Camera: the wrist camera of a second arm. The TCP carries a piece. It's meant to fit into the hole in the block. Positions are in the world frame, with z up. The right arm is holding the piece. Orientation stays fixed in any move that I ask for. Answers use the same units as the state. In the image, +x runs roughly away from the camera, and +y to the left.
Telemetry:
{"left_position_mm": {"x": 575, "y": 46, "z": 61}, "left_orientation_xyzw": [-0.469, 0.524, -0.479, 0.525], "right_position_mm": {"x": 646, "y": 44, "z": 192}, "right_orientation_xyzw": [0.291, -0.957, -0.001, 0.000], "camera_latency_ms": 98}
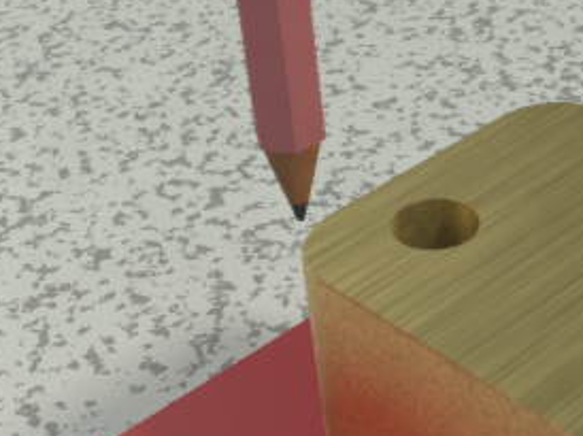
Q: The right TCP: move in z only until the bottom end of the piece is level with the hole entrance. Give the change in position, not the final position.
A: {"x": 0, "y": 0, "z": -10}
